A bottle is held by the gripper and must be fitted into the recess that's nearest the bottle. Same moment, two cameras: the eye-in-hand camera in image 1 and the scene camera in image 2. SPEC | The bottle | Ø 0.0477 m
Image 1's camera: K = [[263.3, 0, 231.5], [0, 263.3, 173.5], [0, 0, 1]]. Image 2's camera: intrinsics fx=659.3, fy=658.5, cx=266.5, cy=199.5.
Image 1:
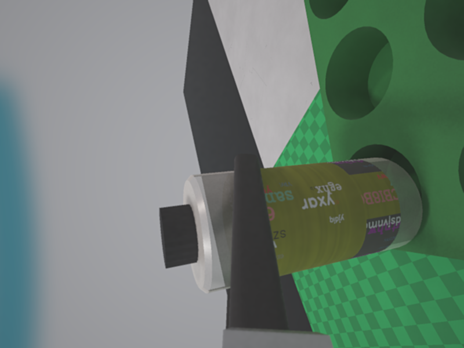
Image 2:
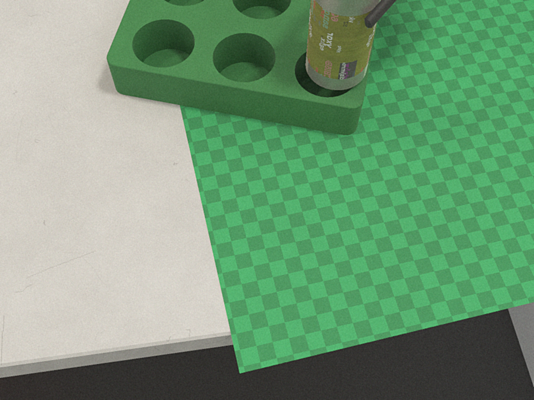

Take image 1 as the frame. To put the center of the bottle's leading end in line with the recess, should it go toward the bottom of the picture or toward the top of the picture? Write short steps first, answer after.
Leading end at x=380, y=201, recess at x=376, y=189
Gap along the axis ≈ 2.7 mm
Pushed straight in, it lands at x=384, y=201
Its miss has a component of 12.9 px toward the bottom of the picture
Scale that way ≈ 1.87 px/mm
Offset = 12.9 / 1.87 = 6.9 mm
Answer: Up
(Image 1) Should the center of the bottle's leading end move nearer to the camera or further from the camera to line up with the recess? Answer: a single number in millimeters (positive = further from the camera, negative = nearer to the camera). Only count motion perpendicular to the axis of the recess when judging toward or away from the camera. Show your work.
Image 1: leading end at x=380, y=201, recess at x=376, y=189
Image 2: leading end at x=335, y=67, recess at x=326, y=71
Let g be the gap along the axis, d the offset away from image 1's camera, and s the offset downward in image 1
s ≈ 6.9 mm
In image 1 it looks -0.6 mm out along the axis: 0.69 g + 0.73 d - 0.02 s = -0.6
In image 2 it looks 4.3 mm out along the axis: 0.63 g - 0.78 d + 0.02 s = 4.3
Solving: g = 2.7 mm, d = -3.2 mm
Answer: 3.2
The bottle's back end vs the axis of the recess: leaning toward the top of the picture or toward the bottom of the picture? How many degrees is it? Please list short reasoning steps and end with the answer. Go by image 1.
Leading end at x=380, y=201
50 mm back along its center line: x=299, y=215
If it were straight, that would be at x=300, y=216
The difference has a component of 1.4 px toward the top of the picture
At about 2.15 px/mm, that's 1.4 / 2.15 = 0.7 mm
Its back end leans asin(0.7 / 50) = 1° that way, so its leading end points toward the bottom of the picture
Answer: 1 degree up
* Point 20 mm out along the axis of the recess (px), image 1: x=347, y=194
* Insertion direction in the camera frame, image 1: [0.94, -0.10, 0.32]
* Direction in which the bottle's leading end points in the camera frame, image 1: [0.94, -0.09, 0.32]
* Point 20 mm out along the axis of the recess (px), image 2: x=329, y=54
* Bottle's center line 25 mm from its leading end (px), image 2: x=339, y=45
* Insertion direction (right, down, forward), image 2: [-0.01, 0.46, 0.89]
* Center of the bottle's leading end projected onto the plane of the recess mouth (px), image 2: x=335, y=69
